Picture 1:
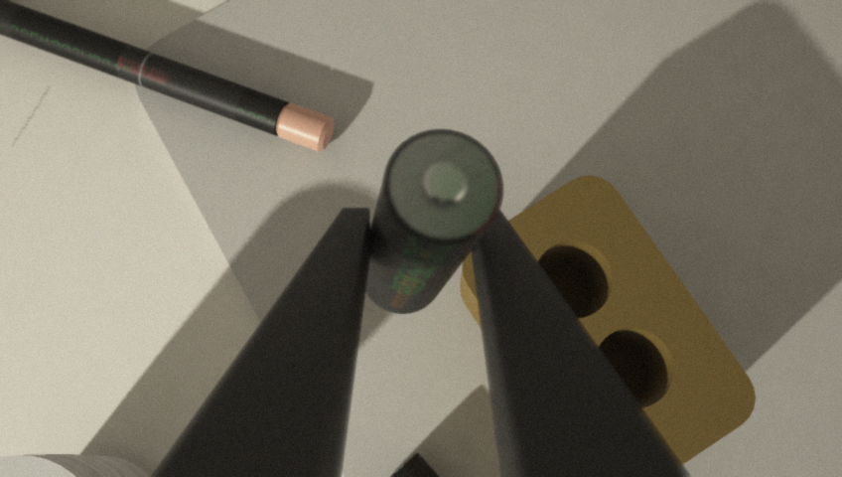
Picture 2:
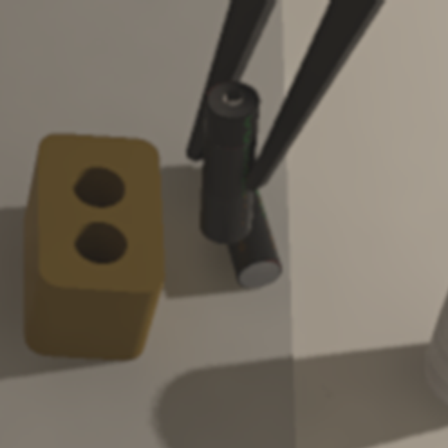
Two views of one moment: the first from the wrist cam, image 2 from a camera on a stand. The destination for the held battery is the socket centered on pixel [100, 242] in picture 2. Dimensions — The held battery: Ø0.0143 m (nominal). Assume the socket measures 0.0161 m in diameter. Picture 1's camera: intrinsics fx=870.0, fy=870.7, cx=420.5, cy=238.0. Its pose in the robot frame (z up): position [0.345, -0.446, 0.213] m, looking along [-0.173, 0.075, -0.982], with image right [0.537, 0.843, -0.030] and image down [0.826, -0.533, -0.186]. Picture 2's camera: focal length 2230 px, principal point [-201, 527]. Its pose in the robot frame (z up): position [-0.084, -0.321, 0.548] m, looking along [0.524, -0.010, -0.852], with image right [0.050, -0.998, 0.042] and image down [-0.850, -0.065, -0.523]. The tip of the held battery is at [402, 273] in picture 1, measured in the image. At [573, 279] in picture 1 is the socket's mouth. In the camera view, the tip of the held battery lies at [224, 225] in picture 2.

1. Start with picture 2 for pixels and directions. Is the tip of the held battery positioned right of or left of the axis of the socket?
Right

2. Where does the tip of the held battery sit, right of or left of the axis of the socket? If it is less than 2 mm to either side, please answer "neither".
Right

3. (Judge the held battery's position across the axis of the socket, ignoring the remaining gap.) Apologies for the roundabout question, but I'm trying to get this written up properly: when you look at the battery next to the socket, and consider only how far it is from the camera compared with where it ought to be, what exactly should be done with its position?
Move it farther from the camera

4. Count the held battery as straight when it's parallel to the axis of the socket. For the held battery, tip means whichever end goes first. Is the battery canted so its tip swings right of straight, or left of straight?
Right

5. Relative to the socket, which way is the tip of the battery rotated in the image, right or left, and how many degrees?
Right, 9 degrees
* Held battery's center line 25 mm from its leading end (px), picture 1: [419, 237]
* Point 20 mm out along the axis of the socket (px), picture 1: [588, 264]
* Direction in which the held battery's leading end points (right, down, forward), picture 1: [-0.12, 0.24, 0.96]
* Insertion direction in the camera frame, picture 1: [0.03, 0.19, 0.98]
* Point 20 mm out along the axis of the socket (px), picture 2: [111, 199]
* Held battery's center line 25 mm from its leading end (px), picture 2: [228, 164]
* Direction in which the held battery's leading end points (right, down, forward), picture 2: [0.12, 0.55, 0.83]
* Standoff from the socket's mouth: 30.0 mm
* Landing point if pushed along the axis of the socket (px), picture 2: [203, 291]
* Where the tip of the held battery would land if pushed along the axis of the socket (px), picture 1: [409, 294]

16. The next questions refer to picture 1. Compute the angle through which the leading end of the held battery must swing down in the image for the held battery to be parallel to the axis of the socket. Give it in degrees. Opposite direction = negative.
-4

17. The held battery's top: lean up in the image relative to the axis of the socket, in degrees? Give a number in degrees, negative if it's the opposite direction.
4

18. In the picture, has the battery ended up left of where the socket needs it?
Yes

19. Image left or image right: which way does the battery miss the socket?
Image left
